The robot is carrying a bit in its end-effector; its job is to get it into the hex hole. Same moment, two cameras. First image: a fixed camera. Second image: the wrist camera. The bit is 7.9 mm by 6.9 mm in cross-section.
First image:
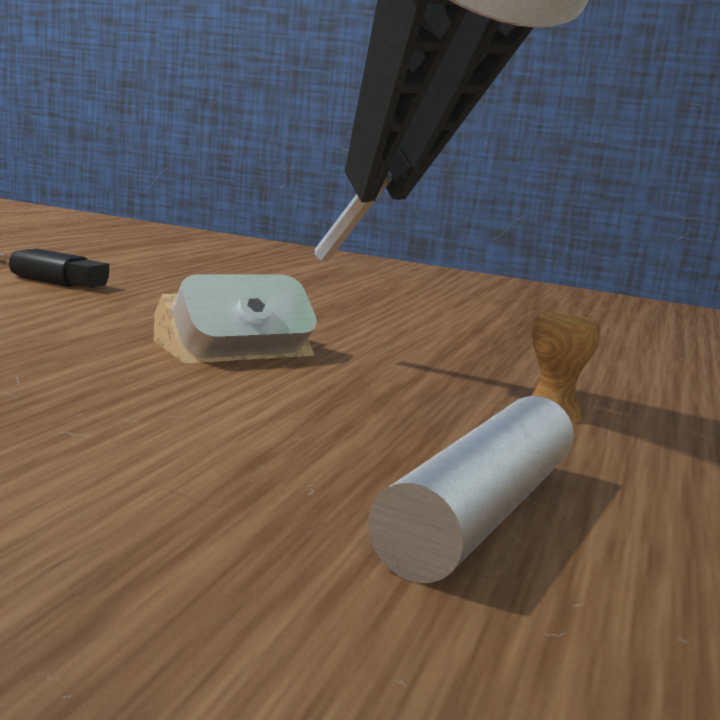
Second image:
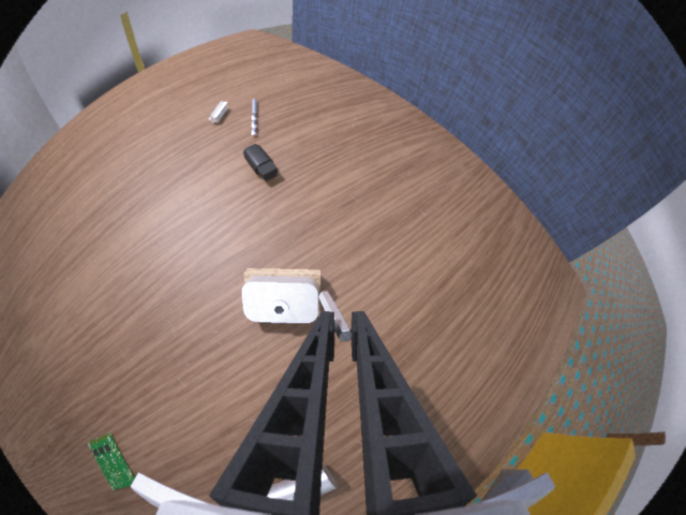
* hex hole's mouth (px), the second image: (279, 310)
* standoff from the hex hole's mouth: 11.6 mm
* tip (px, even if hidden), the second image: (324, 295)
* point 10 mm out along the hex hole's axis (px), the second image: (277, 316)
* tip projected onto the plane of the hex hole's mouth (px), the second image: (323, 289)
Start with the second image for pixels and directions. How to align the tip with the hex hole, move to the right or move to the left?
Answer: left
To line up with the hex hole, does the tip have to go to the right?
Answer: no
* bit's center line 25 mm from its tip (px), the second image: (333, 312)
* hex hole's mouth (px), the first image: (256, 305)
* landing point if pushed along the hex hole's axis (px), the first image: (311, 273)
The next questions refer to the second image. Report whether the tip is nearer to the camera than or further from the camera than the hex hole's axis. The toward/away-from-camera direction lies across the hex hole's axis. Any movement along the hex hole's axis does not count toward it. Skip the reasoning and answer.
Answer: nearer
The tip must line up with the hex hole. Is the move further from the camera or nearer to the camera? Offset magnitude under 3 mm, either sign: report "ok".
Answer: further
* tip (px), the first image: (320, 255)
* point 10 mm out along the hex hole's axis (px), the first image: (264, 289)
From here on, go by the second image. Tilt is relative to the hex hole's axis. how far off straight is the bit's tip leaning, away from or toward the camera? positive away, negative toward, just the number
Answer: +1.8°
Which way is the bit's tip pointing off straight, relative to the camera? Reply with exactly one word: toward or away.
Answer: away
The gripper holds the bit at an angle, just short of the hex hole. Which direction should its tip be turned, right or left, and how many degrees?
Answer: Right, 9.3 degrees
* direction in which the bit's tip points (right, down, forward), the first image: [-0.54, 0.59, 0.60]
